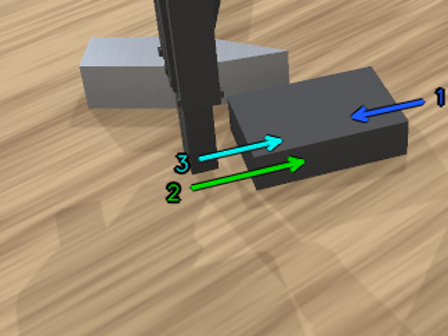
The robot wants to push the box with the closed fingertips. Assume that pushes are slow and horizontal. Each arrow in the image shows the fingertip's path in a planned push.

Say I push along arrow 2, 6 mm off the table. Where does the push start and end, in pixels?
From (193, 187) to (301, 161)

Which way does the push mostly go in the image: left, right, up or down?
right

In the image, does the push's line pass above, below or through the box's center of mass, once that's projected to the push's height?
Below it

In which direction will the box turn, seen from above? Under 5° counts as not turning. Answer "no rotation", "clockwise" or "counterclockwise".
counterclockwise
